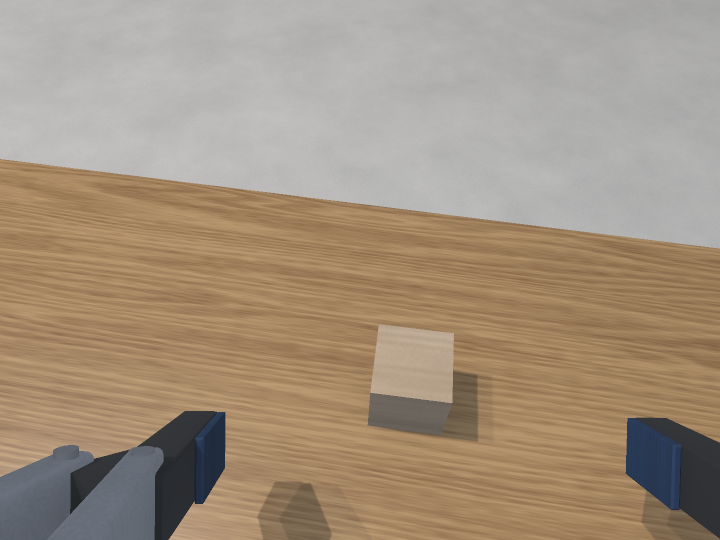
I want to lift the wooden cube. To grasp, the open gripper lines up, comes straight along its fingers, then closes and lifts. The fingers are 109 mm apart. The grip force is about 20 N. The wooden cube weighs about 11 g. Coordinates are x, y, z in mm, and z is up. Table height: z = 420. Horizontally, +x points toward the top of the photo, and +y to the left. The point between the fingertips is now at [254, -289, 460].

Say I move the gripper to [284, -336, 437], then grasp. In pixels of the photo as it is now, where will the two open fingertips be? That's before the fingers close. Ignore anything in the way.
[391, 379] and [708, 384]

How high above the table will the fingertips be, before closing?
17 mm

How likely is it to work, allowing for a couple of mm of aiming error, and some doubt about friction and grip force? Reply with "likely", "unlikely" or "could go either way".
unlikely
